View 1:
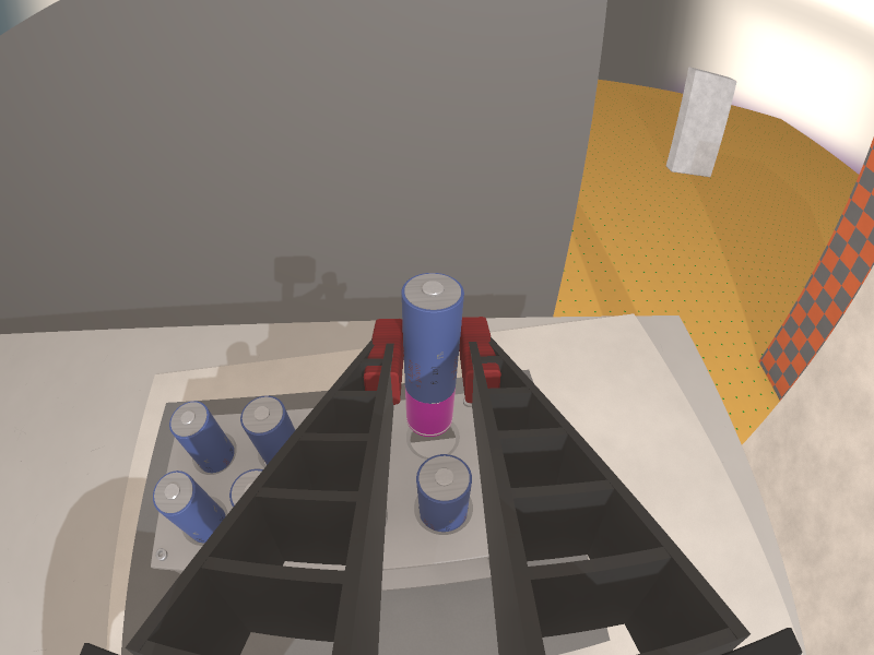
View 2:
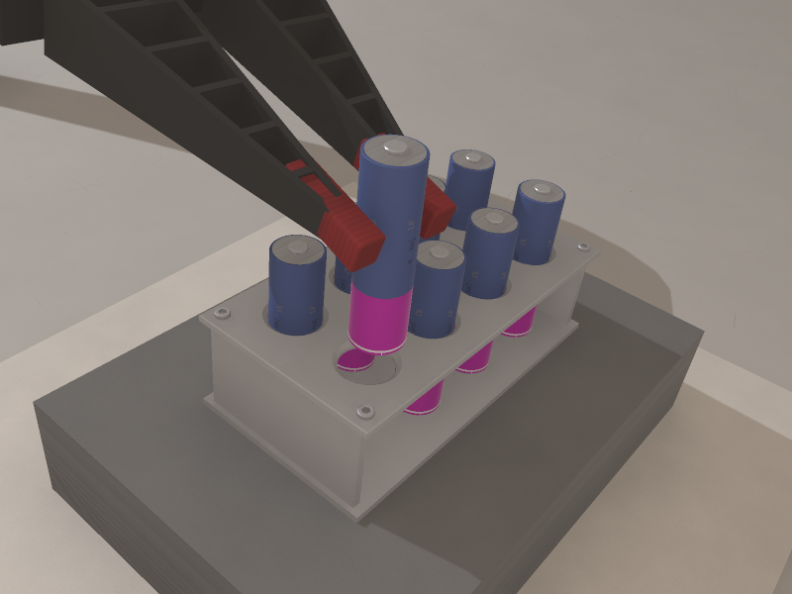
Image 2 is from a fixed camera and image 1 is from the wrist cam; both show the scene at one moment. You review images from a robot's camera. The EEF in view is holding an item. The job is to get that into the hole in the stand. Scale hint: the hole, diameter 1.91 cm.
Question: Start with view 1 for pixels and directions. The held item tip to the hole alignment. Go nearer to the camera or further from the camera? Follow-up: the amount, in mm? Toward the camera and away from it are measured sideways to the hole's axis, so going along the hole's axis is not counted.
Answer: Nearer, 2 mm
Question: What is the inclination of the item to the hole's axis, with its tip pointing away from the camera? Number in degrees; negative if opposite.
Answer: -1
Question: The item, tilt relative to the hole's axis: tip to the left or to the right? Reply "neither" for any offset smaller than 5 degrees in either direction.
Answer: neither
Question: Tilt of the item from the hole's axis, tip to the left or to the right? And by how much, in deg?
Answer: Left, 2 degrees
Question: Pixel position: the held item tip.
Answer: (429, 418)
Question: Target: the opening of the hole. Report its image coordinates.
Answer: (432, 436)
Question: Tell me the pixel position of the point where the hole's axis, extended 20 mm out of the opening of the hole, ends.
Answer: (432, 409)
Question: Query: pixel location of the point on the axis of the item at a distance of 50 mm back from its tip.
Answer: (431, 327)
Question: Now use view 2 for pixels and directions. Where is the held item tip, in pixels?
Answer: (377, 336)
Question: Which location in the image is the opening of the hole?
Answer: (367, 361)
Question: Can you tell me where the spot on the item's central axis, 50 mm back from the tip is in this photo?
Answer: (390, 198)
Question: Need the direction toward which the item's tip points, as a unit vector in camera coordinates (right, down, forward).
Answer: [-0.09, 0.78, 0.62]
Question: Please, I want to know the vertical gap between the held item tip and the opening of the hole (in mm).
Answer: 11 mm
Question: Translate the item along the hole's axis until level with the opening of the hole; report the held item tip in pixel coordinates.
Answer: (374, 362)
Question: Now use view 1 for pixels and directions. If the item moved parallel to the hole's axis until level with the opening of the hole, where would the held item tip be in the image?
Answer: (429, 432)
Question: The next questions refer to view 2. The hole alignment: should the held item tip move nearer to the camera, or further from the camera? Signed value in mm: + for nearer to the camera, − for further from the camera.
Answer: 0
